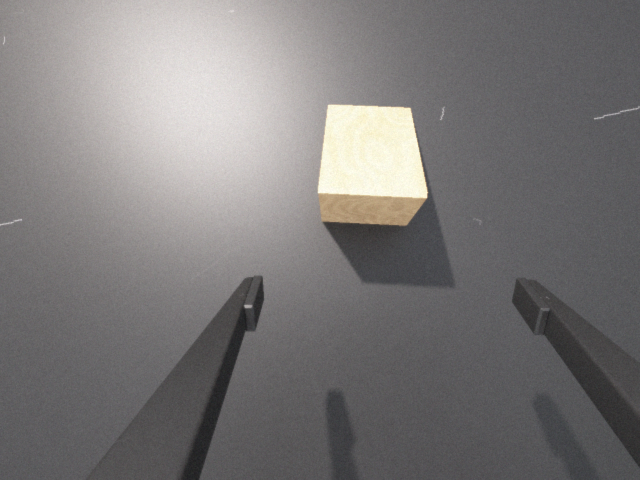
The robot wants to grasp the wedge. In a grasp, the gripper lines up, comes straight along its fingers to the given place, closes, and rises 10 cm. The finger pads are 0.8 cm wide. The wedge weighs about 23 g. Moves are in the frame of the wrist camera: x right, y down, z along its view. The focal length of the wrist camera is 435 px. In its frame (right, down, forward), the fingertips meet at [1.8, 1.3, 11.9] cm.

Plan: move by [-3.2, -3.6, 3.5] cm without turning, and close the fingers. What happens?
A finger hits the wedge on the way in.

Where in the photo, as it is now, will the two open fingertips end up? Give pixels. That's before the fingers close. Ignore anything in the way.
[186, 176] and [377, 176]

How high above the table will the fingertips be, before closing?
2.6 cm
